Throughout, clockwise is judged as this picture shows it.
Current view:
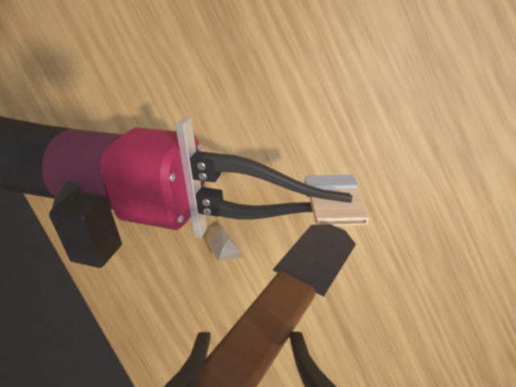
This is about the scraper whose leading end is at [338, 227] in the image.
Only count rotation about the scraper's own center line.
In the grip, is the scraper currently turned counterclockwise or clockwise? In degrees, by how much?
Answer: 4 degrees clockwise
